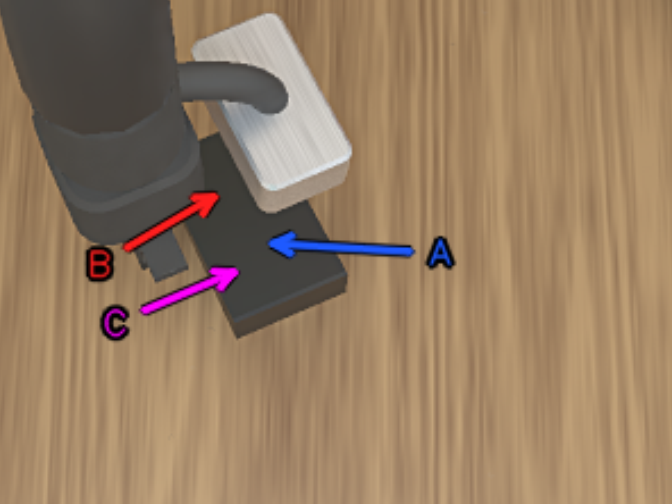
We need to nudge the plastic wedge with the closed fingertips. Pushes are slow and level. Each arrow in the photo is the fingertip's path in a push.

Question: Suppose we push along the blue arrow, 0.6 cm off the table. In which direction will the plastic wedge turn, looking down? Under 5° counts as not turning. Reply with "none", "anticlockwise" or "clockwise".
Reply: none
